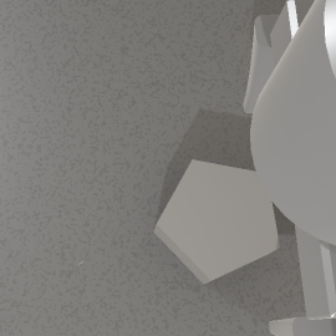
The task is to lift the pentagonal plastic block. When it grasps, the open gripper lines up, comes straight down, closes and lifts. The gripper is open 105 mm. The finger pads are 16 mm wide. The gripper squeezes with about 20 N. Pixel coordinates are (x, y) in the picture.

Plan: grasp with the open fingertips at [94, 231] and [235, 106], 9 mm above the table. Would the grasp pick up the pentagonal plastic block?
No
